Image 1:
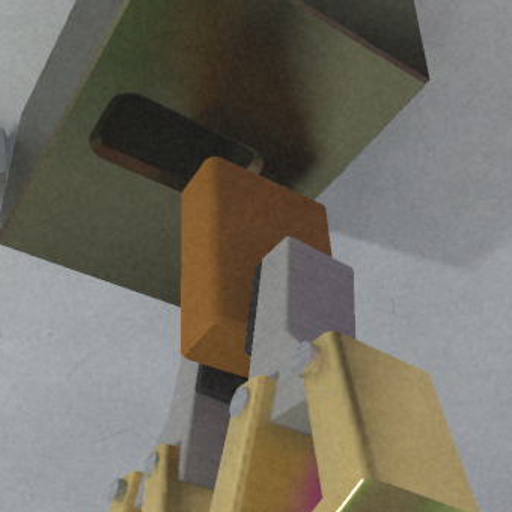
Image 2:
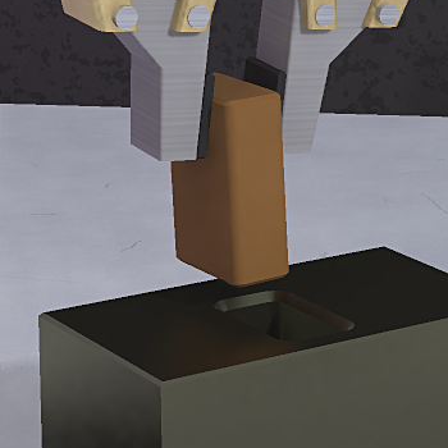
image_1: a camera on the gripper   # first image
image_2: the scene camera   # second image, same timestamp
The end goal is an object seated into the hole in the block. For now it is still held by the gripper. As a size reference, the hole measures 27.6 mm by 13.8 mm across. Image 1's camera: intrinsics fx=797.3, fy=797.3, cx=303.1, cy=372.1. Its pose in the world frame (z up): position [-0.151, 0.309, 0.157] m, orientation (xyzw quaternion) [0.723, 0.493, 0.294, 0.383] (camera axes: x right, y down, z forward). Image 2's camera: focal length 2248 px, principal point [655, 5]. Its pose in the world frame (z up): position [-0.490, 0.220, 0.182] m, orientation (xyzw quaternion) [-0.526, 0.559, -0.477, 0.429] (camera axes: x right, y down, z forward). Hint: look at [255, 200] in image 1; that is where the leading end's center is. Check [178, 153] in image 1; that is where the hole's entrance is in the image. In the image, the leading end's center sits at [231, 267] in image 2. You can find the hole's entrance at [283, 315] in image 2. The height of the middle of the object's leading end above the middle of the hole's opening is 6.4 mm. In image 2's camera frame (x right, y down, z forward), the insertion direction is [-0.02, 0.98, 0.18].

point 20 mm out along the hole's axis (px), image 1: [173, 233]
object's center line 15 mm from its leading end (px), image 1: [258, 259]
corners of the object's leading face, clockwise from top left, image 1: [212, 154], [324, 206], [292, 240], [183, 194]
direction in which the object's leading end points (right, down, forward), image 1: [-0.08, -0.83, 0.55]
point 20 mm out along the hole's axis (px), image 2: [282, 217]
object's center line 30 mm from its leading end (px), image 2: [224, 123]
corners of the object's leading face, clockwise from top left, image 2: [177, 259], [225, 248], [287, 276], [238, 288]
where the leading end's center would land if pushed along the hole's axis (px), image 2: [232, 298]
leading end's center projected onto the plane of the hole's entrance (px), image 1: [254, 176]
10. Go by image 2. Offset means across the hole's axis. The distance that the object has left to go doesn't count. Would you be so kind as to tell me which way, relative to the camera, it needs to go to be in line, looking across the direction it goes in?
Toward the camera
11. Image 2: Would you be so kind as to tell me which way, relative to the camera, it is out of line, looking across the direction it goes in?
Away from the camera
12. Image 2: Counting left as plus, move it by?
-10.1 mm
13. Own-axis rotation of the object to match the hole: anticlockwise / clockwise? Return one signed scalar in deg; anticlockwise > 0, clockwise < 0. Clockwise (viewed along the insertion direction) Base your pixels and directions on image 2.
0
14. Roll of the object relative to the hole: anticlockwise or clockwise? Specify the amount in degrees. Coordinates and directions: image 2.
0°
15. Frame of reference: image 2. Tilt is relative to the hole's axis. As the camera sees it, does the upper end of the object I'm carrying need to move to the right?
Yes
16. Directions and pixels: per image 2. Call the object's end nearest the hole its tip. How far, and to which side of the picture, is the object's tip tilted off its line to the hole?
2° to the right
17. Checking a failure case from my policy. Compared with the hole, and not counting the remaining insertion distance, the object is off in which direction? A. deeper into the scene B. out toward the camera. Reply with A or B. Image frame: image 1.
A
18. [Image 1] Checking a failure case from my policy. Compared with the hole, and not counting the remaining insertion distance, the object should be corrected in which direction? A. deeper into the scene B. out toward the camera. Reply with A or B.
B
